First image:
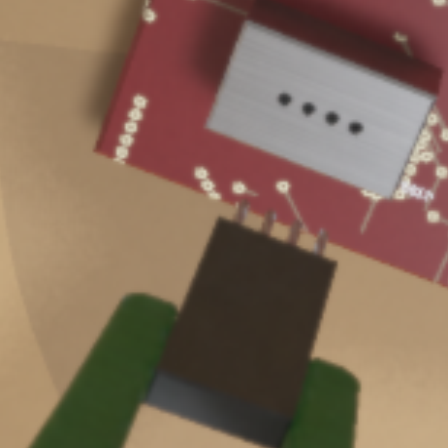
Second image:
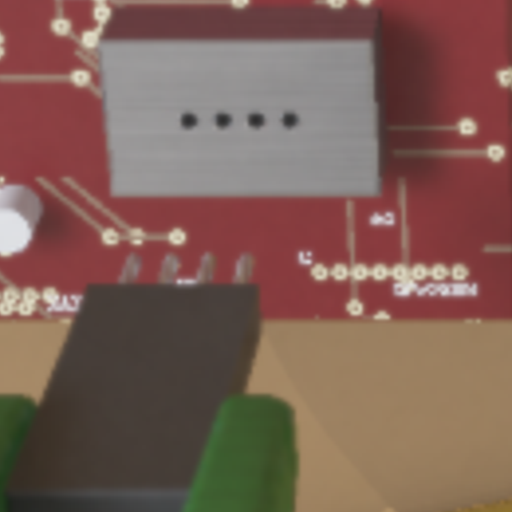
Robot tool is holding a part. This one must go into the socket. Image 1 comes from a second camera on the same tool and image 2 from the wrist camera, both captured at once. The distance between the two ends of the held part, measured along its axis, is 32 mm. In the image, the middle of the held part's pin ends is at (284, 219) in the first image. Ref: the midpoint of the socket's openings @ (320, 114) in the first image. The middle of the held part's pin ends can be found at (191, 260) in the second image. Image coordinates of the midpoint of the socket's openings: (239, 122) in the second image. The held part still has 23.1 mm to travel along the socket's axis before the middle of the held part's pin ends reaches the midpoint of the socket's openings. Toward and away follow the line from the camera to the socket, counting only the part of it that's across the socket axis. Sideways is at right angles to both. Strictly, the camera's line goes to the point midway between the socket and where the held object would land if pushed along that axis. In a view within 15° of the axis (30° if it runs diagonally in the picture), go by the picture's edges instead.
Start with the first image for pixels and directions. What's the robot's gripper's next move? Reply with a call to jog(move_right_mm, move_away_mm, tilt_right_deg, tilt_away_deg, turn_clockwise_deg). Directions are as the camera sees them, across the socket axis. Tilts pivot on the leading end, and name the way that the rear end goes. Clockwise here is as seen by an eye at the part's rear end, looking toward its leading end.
jog(0.0, -0.1, 0, 0, 0)
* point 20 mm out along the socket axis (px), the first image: (289, 203)
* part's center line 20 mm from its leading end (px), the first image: (245, 331)
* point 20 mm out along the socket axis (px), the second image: (198, 241)
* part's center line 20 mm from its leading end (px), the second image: (141, 409)
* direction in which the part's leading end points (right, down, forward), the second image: [0.00, -0.45, 0.89]
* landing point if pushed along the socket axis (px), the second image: (239, 120)
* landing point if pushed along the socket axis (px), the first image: (319, 114)
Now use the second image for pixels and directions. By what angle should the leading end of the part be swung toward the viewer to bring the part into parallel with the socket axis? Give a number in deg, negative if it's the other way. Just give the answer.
0
